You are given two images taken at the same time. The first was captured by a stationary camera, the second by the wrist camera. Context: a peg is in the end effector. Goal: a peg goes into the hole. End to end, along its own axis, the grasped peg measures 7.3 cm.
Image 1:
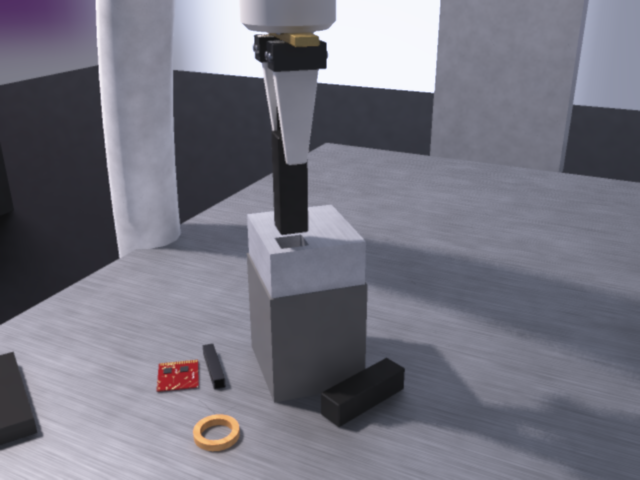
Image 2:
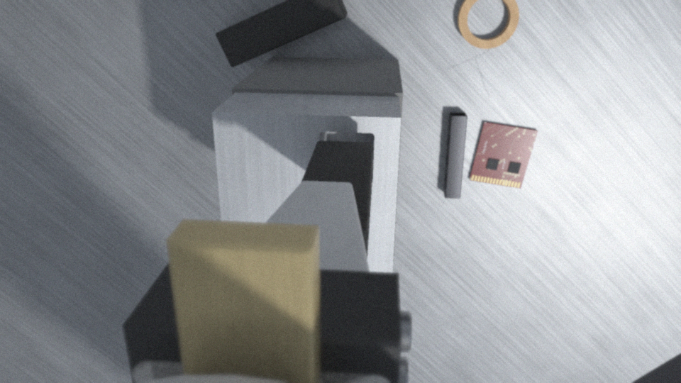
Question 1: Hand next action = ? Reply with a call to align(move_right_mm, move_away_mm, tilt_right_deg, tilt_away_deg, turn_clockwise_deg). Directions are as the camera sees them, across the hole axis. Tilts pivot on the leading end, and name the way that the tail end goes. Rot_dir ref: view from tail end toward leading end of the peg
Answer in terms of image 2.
align(0.0, 0.0, 0, 0, 0)
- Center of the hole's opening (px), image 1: (291, 241)
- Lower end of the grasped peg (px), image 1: (291, 228)
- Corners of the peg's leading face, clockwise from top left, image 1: (275, 225), (300, 222), (307, 232), (281, 235)
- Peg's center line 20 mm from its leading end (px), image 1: (290, 203)
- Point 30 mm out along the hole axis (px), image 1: (290, 204)
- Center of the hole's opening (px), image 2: (346, 158)
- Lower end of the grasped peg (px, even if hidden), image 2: (344, 167)
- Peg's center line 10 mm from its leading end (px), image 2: (342, 176)
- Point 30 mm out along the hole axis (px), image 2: (340, 186)
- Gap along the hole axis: 10.4 mm
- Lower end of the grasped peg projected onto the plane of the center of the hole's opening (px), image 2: (346, 158)
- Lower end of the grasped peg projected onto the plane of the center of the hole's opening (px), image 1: (291, 241)
